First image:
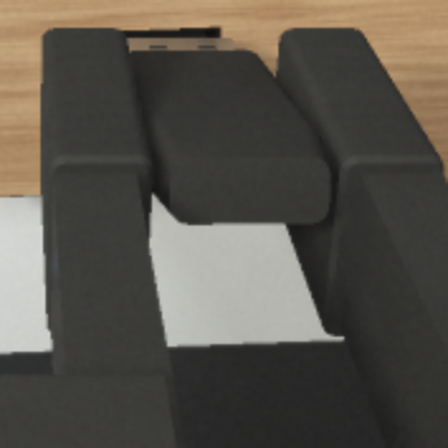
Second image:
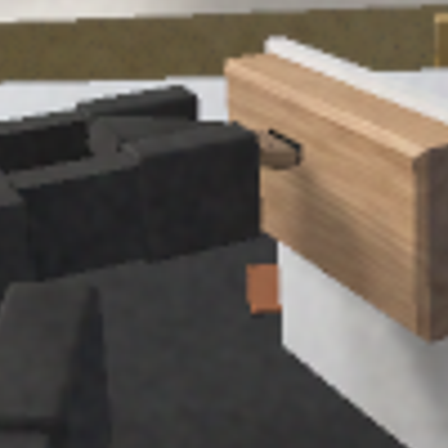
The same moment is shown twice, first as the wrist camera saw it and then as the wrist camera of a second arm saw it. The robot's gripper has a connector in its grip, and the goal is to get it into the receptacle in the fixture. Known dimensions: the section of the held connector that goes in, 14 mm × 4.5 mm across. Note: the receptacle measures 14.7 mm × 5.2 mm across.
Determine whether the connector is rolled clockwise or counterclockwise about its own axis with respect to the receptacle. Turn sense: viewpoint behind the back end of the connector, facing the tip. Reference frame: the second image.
Clockwise
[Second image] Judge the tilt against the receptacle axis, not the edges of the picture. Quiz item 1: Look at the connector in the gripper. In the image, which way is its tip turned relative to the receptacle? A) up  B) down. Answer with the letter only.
B
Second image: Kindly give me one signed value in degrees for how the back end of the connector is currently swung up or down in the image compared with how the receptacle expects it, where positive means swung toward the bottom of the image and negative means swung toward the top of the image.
-12°
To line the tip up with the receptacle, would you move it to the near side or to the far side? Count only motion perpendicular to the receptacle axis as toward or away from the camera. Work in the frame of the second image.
Far side
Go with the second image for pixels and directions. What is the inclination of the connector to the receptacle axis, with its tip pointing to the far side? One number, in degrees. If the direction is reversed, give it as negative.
6
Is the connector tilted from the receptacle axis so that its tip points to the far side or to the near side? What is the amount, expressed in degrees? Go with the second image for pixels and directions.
Far side, 6°
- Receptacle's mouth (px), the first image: (164, 46)
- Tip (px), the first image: (176, 54)
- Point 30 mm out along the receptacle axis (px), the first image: (207, 205)
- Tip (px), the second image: (280, 151)
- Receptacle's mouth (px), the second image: (285, 147)
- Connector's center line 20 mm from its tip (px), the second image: (190, 147)
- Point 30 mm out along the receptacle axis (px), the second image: (147, 176)
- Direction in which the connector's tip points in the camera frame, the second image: [0.87, 0.10, 0.49]
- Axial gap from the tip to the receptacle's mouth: 1.8 mm
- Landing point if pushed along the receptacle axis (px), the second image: (288, 149)
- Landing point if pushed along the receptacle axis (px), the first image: (174, 46)
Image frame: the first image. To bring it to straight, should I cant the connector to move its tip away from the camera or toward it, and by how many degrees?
Tip toward the camera, 13°
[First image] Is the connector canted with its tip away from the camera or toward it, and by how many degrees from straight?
Tip away from the camera, 13°
